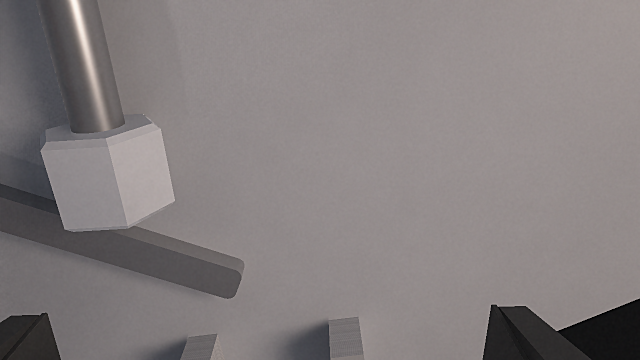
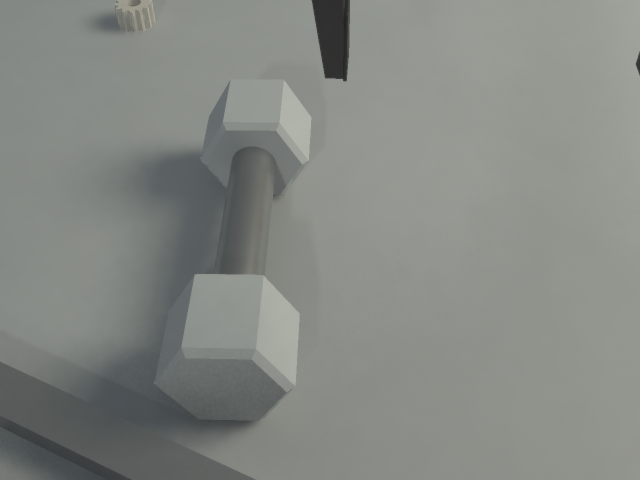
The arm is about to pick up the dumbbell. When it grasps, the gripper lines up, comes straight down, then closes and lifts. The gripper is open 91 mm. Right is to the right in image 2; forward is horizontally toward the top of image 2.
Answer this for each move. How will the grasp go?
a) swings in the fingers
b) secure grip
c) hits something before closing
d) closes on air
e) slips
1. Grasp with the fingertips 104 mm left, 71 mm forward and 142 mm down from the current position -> b
